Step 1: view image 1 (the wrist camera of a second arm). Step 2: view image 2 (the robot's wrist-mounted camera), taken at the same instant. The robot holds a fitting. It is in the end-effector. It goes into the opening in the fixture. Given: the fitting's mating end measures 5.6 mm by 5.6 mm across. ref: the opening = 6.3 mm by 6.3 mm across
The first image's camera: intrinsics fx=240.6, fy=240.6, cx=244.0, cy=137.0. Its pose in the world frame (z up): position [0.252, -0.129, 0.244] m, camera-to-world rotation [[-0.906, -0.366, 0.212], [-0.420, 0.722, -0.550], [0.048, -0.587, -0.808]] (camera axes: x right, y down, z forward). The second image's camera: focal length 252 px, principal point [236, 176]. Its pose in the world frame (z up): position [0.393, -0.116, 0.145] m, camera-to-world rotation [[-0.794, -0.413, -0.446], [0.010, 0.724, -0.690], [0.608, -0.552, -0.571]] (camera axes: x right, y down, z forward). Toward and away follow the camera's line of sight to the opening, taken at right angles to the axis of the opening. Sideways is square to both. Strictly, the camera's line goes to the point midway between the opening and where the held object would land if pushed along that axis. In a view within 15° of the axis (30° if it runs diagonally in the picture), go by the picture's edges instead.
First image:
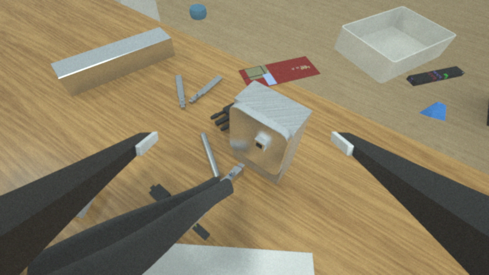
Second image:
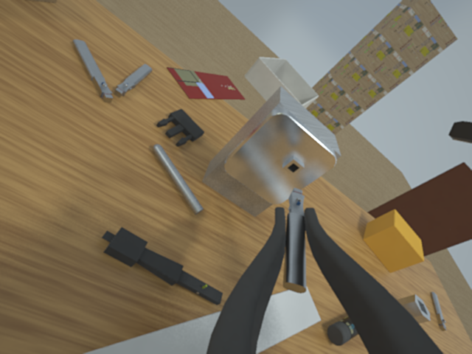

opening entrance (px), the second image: [293, 167]
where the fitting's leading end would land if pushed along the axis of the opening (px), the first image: [260, 146]
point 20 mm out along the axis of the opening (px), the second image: [294, 186]
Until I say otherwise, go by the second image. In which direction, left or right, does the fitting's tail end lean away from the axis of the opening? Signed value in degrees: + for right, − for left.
-2
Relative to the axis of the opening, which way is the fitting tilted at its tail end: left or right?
left
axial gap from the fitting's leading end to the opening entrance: 24.8 mm
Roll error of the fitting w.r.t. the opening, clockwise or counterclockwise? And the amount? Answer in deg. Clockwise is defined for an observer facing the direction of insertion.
Hard to tell from this view: probably between 7 degrees clockwise and 31 degrees counterclockwise. I'd look again from closer, or from another side.
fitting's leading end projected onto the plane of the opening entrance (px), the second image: [295, 168]
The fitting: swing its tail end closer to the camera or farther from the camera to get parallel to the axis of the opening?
farther
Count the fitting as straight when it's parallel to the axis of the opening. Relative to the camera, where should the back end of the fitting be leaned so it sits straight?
Away from the camera
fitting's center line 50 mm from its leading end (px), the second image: [295, 258]
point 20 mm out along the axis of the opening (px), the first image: [245, 161]
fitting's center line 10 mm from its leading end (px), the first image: [235, 174]
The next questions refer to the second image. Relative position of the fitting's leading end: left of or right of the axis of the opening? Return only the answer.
right
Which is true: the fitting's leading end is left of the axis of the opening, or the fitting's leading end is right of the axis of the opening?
right
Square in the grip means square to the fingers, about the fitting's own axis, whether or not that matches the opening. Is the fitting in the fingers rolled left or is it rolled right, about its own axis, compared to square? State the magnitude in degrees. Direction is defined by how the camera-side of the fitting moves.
Unclear from this view: probably between 4 degrees left and 34 degrees right. A closer look or another angle would help.
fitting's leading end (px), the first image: [243, 165]
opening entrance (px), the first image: [258, 145]
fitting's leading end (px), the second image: [296, 191]
